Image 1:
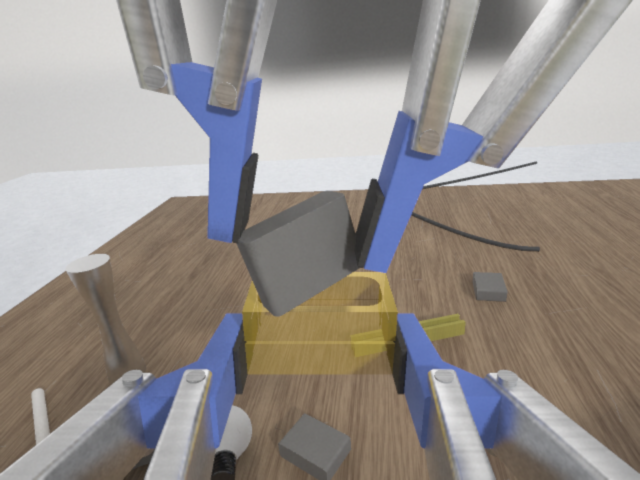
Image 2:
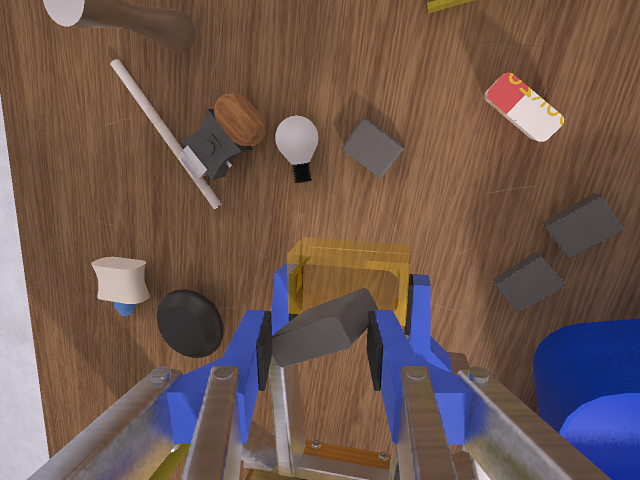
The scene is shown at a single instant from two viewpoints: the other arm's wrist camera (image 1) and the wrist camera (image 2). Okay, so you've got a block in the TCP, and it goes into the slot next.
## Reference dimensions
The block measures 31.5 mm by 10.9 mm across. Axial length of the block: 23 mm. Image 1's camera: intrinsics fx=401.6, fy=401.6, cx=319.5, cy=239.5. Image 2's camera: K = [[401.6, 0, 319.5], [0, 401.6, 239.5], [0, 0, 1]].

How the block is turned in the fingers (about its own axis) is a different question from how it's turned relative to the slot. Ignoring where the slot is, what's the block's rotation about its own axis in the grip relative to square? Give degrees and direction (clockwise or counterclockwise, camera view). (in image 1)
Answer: 32° counterclockwise
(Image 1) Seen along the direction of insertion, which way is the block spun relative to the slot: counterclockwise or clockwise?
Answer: It's spun counterclockwise.
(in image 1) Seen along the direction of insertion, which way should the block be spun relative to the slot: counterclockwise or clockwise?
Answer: It should be spun clockwise.
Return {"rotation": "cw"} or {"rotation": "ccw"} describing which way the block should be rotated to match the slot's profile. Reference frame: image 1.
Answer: {"rotation": "cw"}
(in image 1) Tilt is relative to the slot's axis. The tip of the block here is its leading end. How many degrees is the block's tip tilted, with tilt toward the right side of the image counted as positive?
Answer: 17°
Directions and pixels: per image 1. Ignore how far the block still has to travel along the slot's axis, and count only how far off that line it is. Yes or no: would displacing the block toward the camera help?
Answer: No
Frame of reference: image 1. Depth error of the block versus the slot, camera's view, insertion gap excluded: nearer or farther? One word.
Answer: nearer
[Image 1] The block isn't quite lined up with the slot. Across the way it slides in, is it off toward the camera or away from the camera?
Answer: toward
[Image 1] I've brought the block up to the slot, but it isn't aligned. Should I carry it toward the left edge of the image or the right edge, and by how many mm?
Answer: The right edge, 2 mm
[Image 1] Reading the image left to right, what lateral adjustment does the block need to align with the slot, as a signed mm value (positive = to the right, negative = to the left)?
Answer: +2 mm
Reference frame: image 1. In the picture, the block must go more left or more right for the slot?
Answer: More right
